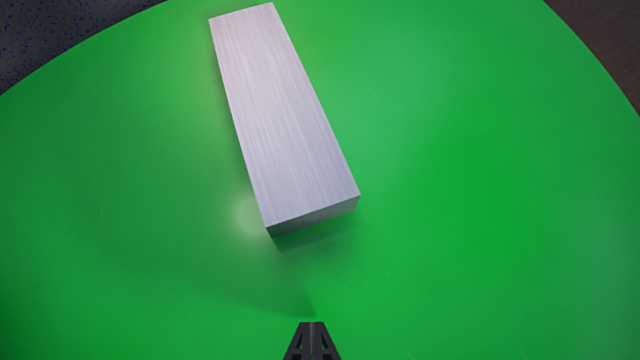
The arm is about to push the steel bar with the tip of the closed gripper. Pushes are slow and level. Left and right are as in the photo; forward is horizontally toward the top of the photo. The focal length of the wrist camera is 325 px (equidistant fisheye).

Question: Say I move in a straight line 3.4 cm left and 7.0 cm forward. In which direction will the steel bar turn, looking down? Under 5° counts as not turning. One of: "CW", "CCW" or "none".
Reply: CW

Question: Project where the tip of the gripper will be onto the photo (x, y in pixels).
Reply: (245, 180)
